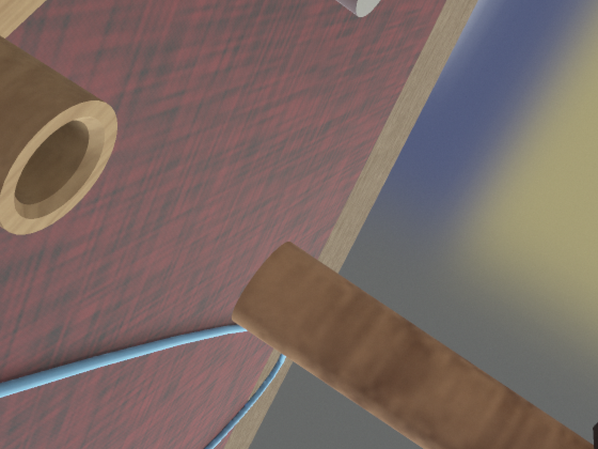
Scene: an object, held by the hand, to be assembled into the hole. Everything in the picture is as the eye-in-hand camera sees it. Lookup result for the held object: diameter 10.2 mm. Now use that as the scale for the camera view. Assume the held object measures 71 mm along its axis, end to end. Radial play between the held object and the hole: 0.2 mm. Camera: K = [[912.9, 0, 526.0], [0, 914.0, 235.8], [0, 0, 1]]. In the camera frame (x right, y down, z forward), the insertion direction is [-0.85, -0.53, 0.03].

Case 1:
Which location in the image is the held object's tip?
(262, 281)
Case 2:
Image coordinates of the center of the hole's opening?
(61, 168)
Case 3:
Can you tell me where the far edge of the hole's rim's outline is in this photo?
(81, 180)
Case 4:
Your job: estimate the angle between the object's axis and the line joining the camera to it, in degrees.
78
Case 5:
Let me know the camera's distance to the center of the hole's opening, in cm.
10.9 cm
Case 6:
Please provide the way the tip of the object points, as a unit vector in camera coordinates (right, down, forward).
[-0.83, -0.56, 0.00]
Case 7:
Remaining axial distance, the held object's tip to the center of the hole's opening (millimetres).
24.4 mm
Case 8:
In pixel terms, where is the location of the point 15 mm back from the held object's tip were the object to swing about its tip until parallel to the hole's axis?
(381, 357)
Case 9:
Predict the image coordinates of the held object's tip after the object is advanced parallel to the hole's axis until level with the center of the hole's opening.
(71, 159)
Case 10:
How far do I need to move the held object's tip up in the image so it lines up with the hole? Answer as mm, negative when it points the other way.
-1.3
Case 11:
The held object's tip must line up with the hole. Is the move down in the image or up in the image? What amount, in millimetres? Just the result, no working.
1.3 mm down
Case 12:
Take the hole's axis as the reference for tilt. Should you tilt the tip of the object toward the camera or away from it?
away
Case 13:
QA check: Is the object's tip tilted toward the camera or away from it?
The tip is tilted 2° toward the camera.
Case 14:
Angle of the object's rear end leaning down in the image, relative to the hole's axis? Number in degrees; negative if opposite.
1
